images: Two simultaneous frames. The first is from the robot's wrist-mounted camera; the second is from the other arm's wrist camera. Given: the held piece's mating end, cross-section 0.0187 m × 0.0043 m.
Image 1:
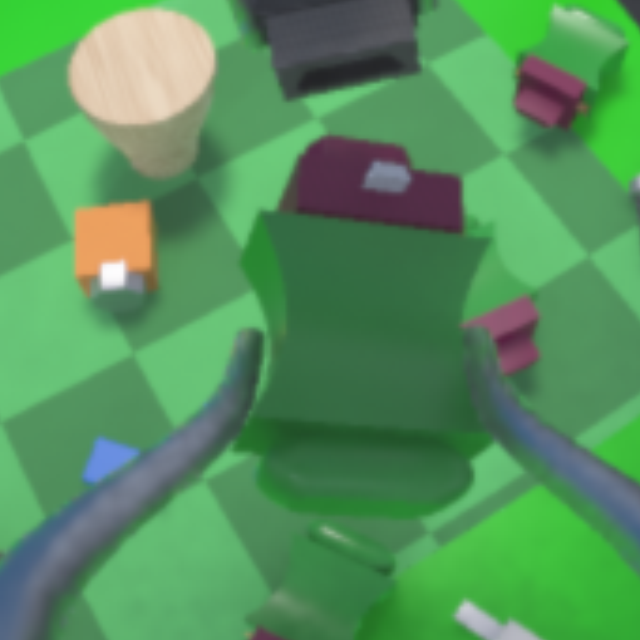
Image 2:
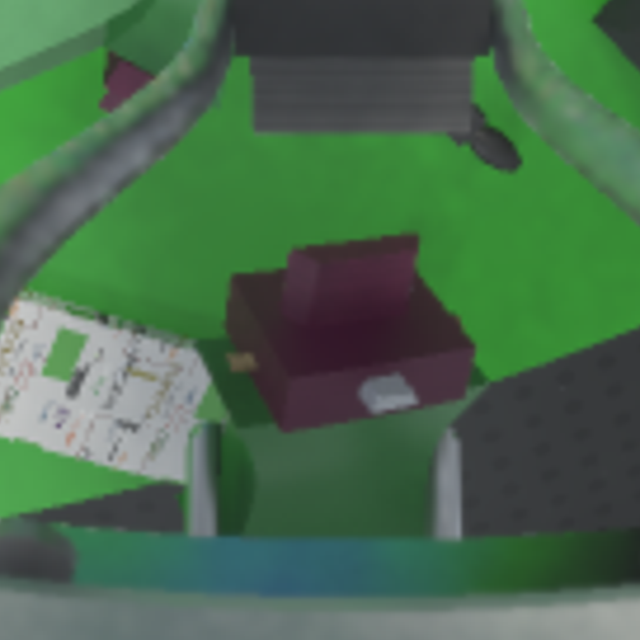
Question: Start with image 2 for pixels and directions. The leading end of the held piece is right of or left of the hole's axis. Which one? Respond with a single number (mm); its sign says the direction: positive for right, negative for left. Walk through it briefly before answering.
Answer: Tip at x=362, y=248, hole at x=362, y=110
Gap along the axis ≈ 18.4 mm
Pushed straight in, it lands at x=362, y=129
Its miss has a component of 0.3 px right
Scale that way ≈ 8.18 px/mm
Offset = 0.3 / 8.18 = 0.0 mm
Answer: 0.0
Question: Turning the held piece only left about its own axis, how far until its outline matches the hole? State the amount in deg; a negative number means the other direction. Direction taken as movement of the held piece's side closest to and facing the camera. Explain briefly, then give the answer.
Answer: Across its tip, its midline runs from x=300, y=256 to x=421, y=240
Matched to the hole, that would run from x=295, y=240 to x=428, y=255
So it's rolled about 24° right
Answer: +24
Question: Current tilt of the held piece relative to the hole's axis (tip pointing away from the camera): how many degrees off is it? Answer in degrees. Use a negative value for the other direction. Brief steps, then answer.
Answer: Tip at x=362, y=248
50 mm back along its center line: x=314, y=512
If it were straight, that would be at x=362, y=498
The difference has a component of 16.2 px towards the camera
At about 4.84 px/mm, that's 16.2 / 4.84 = 3.3 mm
Its tail end leans asin(3.3 / 50) = 4° that way, so its tip points away from the camera
Answer: +4
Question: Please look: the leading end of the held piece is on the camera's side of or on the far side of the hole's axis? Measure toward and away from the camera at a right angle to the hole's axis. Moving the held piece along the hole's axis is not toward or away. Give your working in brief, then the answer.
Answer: Image 2: tip at x=362, y=248, hole at x=362, y=110
Image 1: tip at x=361, y=146, hole at x=349, y=71
Let g be the gap along the axis, d the offset away from image 2's camera, and s the offset to the right in image 2
s ≈ 0.0 mm
In image 2 it looks 18.0 mm out along the axis: 0.85 g - 0.53 d = 18.0
In image 1 it looks 12.7 mm out along the axis: 0.82 g + 0.57 d - 0.03 s = 12.7
Solving: g = 18.5 mm, d = -4.3 mm
Answer: Camera's side
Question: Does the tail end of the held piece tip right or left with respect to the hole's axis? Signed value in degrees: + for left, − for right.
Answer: +8
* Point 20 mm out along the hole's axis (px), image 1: x=366, y=166
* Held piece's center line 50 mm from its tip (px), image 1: x=364, y=435
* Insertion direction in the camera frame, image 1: [-0.15, -0.85, 0.51]
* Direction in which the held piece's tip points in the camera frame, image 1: [0.00, -0.83, 0.55]
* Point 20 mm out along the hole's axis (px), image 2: x=362, y=237
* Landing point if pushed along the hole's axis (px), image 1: x=345, y=57
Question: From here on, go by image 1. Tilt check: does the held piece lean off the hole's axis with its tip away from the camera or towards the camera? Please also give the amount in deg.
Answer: Away, 4°
